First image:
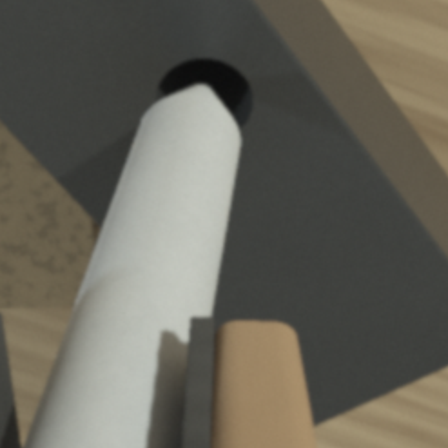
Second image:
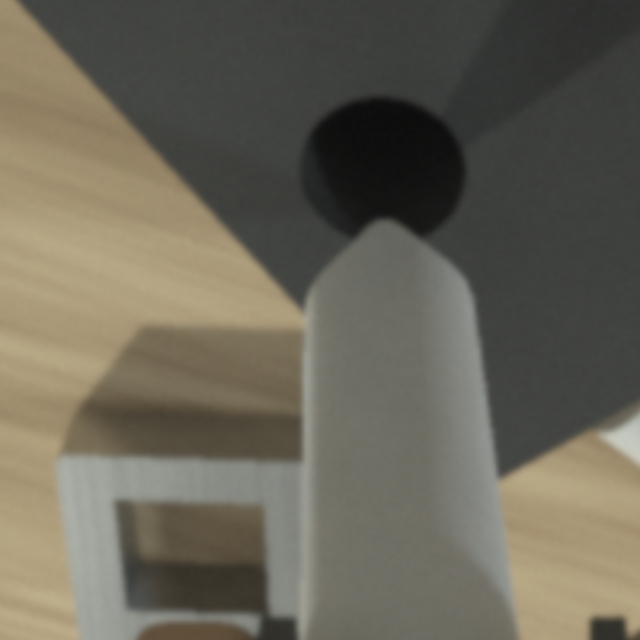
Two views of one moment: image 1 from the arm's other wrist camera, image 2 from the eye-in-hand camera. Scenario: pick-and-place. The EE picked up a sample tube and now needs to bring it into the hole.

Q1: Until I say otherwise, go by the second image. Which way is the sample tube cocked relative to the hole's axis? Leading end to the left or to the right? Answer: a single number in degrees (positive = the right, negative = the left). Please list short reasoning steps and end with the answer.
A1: Leading end at (384, 237)
30 mm back along its center line: (403, 534)
If it were straight, that would be at (350, 526)
The difference has a component of 53.4 px to the right
At about 19.37 px/mm, that's 53.4 / 19.37 = 2.8 mm
Its rear end leans asin(2.8 / 30) = 5° that way, so its leading end points to the left
So: -5
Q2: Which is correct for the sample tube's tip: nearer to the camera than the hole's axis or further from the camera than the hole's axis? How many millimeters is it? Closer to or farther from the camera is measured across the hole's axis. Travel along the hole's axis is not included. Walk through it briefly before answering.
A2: The second image: leading end at (384, 237), hole at (383, 173)
The first image: leading end at (201, 95), hole at (204, 101)
Let g be the gap along the axis, d the offset away from the second image's camera, and s the offset to the right in the second image
s ≈ 0.6 mm
In the second image it looks 4.2 mm out along the axis: 0.47 g + 0.88 d - 0.01 s = 4.2
In the first image it looks -0.6 mm out along the axis: 0.51 g - 0.86 d - 0.07 s = -0.6
Solving: g = 3.7 mm, d = 2.8 mm
So: 2.8 mm further
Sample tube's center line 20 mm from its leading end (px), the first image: (173, 199)
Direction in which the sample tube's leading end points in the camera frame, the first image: [0.14, -0.45, 0.88]
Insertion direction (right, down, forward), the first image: [0.05, -0.48, 0.88]
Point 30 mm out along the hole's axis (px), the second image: (349, 438)
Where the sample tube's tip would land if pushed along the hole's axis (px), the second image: (388, 210)
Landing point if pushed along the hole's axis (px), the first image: (202, 79)
